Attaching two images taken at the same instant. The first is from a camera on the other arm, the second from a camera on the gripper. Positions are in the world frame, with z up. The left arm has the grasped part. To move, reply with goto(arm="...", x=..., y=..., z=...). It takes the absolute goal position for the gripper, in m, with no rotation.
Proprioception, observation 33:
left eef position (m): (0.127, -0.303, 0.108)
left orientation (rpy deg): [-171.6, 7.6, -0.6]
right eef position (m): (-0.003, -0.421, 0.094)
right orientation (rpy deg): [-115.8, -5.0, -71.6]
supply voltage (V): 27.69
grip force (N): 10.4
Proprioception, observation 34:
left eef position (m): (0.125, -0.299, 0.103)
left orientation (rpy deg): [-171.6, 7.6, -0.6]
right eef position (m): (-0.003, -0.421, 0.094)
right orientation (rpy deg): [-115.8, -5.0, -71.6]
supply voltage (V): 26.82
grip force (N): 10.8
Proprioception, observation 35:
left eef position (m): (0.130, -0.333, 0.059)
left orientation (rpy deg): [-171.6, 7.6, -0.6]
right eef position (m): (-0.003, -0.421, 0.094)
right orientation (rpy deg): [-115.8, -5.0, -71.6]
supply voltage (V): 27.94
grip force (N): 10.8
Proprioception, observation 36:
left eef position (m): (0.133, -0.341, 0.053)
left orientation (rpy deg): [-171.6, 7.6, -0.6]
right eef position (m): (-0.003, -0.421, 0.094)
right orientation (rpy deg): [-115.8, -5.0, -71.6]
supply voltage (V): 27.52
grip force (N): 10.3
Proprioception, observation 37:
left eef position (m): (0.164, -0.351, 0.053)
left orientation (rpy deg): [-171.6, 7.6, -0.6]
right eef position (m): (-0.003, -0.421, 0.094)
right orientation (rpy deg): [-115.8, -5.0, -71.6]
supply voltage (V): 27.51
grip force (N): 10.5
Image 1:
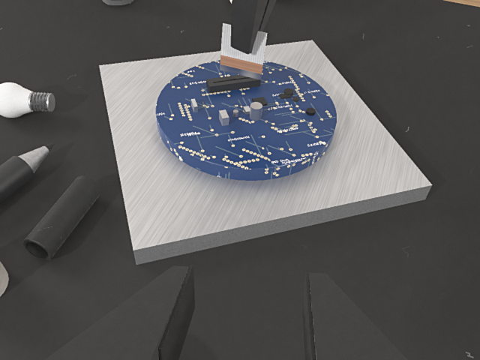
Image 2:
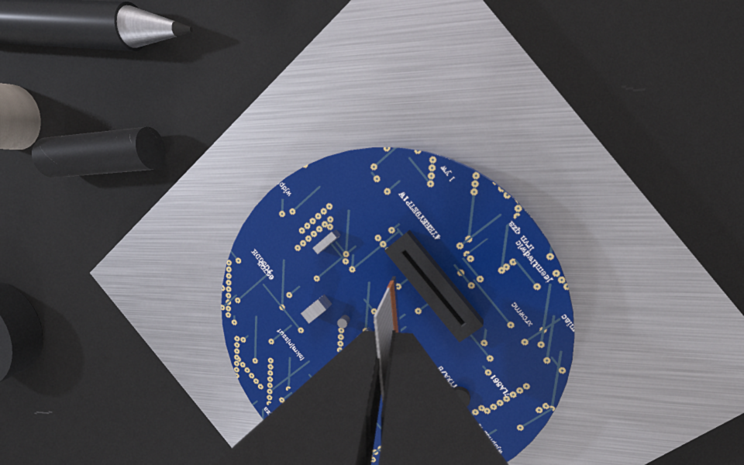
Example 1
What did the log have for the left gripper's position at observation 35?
(0.130, -0.333, 0.059)

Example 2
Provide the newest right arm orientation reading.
[-115.8, -5.0, -71.6]

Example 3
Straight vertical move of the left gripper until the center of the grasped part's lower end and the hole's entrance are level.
goto(arm="left", x=0.164, y=-0.351, z=0.043)
